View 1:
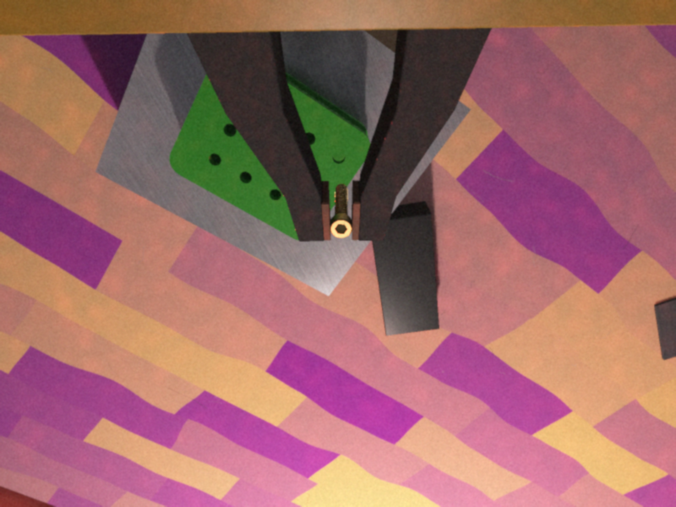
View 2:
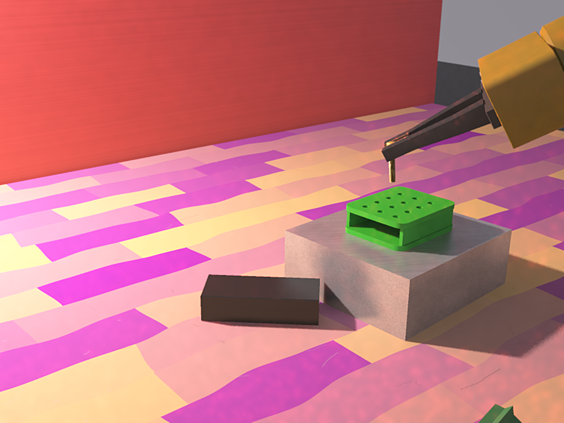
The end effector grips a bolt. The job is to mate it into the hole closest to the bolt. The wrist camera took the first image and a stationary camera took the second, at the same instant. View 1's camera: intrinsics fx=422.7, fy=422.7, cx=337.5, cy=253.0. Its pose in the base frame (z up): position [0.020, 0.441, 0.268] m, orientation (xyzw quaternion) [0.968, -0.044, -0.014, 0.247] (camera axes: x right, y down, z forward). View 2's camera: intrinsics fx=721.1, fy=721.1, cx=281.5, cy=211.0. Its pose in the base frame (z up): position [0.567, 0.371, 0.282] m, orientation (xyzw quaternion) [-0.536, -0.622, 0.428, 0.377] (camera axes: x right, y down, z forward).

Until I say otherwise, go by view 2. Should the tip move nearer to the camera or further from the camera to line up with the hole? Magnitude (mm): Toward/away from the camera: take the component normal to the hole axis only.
further, 1 mm
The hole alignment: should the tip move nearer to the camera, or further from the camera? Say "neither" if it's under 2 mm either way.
neither
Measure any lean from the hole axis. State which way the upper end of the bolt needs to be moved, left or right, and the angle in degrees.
Right, 5.1 degrees
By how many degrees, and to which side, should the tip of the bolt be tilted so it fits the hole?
5.1° to the left
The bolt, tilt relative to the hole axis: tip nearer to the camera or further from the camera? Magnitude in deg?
nearer, 0.7°
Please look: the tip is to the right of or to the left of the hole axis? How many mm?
left, 5 mm
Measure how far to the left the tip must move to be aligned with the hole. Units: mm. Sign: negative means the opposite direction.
-5
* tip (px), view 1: (341, 188)
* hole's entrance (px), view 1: (338, 157)
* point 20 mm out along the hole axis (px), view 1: (338, 171)
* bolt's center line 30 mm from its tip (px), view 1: (341, 226)
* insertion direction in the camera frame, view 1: [0.00, -0.48, 0.88]
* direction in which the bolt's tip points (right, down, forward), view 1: [0.01, -0.55, 0.83]
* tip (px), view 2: (392, 181)
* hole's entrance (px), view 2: (396, 216)
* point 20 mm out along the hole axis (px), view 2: (397, 193)
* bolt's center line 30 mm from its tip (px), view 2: (391, 145)
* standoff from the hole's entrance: 29 mm
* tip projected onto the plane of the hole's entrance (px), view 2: (390, 216)
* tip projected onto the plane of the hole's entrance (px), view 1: (341, 167)
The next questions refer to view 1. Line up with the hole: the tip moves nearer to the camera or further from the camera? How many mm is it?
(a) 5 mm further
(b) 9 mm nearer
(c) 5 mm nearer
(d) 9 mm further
c
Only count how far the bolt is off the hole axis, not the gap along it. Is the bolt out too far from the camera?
Yes
